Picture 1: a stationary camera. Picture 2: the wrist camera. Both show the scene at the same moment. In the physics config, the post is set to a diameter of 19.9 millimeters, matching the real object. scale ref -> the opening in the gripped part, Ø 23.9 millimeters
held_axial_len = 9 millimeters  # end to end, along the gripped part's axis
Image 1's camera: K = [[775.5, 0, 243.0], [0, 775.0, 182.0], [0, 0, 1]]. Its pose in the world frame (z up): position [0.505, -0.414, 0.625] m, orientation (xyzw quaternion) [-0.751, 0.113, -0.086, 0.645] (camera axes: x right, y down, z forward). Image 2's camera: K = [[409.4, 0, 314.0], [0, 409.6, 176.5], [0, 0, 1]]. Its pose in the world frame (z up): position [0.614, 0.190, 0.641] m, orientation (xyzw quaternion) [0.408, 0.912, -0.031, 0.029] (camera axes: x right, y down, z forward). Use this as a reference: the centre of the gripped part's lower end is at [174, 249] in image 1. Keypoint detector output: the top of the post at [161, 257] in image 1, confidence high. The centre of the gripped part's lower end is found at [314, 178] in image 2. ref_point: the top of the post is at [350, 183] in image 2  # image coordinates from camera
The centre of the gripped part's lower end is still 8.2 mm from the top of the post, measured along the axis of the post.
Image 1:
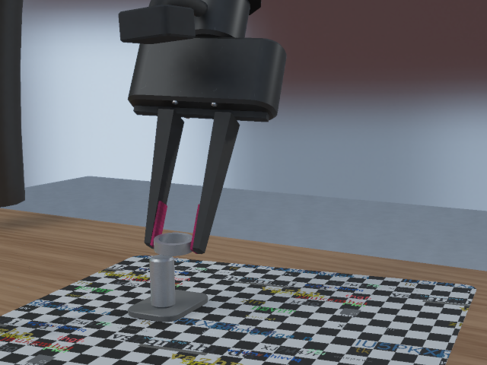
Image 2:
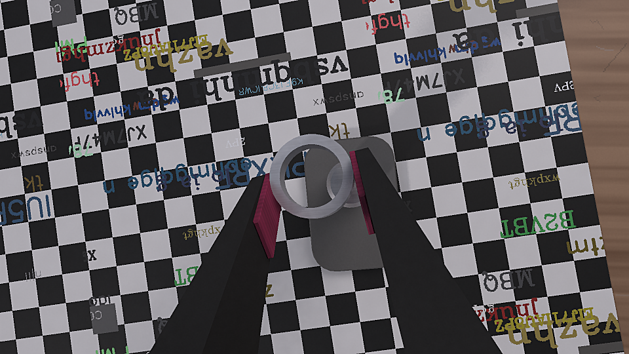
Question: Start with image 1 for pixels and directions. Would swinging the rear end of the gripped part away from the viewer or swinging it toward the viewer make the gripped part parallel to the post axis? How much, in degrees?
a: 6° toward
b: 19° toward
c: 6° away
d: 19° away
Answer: c

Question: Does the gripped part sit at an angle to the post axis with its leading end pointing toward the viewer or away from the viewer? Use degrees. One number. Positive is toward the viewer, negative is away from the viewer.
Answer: -6

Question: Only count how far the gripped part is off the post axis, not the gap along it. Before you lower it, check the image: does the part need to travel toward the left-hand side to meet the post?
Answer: Yes

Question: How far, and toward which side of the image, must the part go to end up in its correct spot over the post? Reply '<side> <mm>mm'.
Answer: left 10mm

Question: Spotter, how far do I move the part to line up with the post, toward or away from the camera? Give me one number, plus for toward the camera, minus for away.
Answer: -10 mm
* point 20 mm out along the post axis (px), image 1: [160, 232]
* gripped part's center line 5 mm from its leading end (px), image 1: [173, 243]
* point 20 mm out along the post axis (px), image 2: [351, 182]
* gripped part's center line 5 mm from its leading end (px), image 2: [312, 176]
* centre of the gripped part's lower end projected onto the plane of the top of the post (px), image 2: [315, 178]
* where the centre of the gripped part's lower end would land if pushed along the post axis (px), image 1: [174, 259]

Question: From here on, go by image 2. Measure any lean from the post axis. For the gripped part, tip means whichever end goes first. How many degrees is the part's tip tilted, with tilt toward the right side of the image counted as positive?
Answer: 4°

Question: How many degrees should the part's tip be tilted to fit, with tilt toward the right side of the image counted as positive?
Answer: -4°

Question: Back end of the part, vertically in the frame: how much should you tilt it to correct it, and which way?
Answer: 4°, down

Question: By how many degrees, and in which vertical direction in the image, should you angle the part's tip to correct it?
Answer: 4° up
